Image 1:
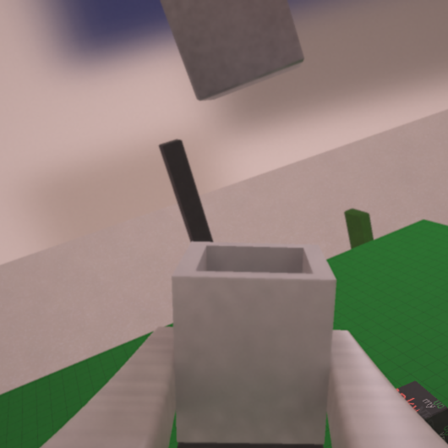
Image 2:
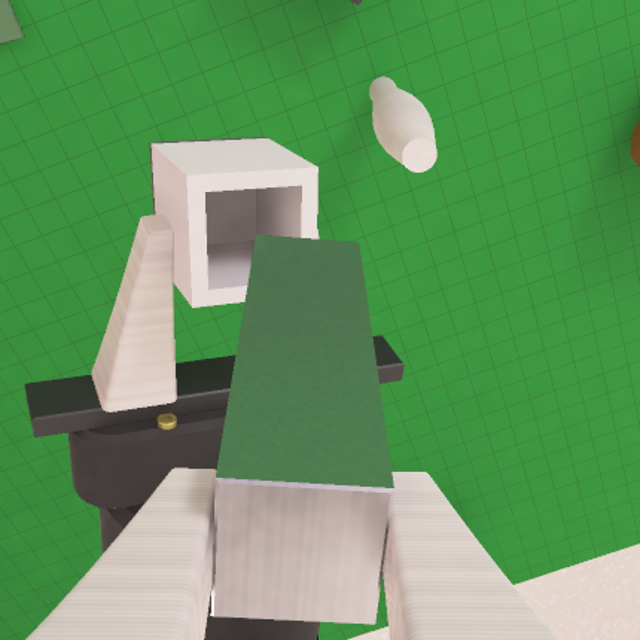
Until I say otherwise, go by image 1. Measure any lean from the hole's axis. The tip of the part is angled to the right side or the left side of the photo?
It is angled to the right side.
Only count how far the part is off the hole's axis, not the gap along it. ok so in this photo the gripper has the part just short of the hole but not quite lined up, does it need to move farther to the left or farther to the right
farther to the right
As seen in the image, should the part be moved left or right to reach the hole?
Right
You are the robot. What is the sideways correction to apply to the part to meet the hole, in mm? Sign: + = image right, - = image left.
+0.9 mm
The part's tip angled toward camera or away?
away
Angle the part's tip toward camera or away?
toward
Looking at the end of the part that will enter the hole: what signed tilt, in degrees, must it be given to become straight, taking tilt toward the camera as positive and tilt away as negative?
2°
